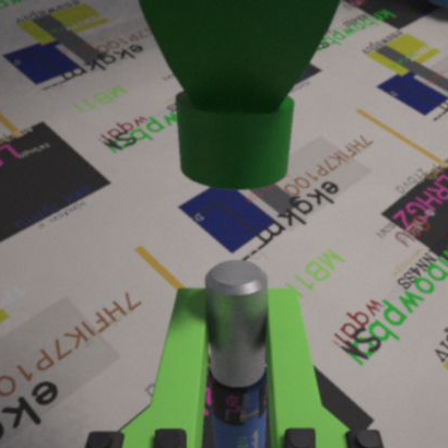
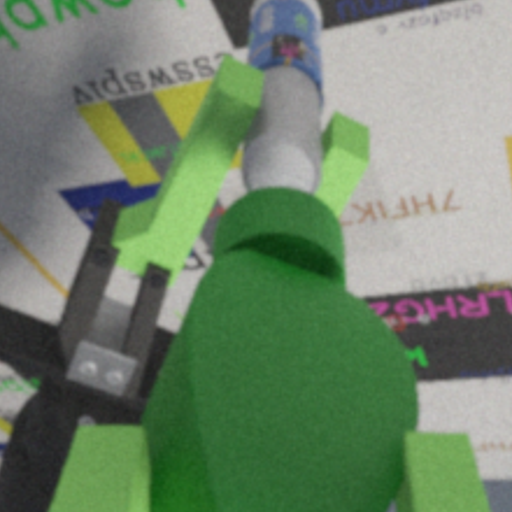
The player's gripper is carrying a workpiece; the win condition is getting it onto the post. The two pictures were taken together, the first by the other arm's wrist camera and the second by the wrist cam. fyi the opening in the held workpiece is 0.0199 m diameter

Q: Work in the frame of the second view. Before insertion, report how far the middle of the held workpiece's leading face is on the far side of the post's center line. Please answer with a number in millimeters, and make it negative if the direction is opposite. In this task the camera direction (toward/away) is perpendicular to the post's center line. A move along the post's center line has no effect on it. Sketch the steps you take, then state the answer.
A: The second view: leading end at (279, 244), post at (281, 176)
The first view: leading end at (234, 168), post at (236, 271)
Let g be the gap along the axis, d the offset away from the second view's camera, and s the offset to the right in the second view
s ≈ 0.0 mm
In the second view it looks 12.7 mm out along the axis: 0.44 g + 0.9 d = 12.7
In the first view it looks 25.0 mm out along the axis: 0.87 g - 0.46 d + 0.19 s = 25.0
Solving: g = 28.8 mm, d = 0.0 mm
Answer: 0.0
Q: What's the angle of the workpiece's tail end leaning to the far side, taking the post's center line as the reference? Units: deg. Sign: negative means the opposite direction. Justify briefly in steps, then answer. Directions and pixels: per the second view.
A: Leading end at (279, 244)
50 mm back along its center line: (274, 427)
If it were straight, that would be at (274, 409)
The difference has a component of 18.5 px to the far side
At about 4.69 px/mm, that's 18.5 / 4.69 = 3.9 mm
Its tail end leans asin(3.9 / 50) = 4° that way, so its leading end points to the near side
Answer: 4
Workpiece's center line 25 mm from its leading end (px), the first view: (235, 43)
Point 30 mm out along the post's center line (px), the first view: (234, 163)
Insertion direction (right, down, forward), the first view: [-0.01, 0.79, 0.62]
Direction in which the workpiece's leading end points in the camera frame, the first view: [-0.04, 0.74, 0.67]
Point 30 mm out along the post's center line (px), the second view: (279, 247)
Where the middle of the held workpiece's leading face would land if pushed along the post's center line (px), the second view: (281, 176)
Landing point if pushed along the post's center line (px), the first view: (236, 271)
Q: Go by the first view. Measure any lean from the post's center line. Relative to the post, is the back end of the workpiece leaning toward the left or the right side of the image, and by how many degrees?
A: Toward the right side, 2 degrees
